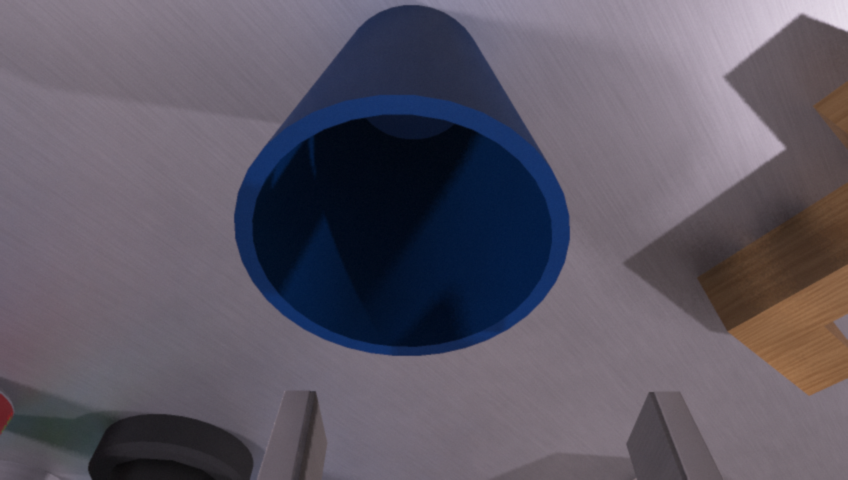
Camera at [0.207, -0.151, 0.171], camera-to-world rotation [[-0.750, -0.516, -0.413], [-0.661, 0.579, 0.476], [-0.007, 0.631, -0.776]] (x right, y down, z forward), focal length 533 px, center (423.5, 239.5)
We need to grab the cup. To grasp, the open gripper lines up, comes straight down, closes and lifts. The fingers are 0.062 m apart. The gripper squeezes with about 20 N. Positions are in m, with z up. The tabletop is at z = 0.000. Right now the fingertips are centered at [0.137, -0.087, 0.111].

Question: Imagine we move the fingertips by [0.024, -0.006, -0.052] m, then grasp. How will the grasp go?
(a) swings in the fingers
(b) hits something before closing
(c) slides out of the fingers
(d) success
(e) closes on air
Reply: b

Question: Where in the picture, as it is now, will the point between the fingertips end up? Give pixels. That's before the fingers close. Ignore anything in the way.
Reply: [412, 186]

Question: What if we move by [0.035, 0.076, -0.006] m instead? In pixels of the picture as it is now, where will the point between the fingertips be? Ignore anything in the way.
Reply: [158, 472]

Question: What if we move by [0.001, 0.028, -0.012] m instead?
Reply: [389, 420]

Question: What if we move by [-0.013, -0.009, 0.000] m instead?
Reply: [557, 424]
